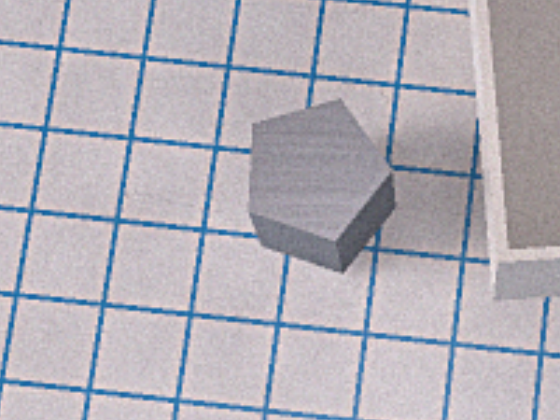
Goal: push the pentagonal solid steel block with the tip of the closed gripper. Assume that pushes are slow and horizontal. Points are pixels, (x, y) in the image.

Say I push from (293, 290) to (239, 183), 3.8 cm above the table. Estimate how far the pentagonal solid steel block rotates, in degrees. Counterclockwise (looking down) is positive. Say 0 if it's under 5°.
-34
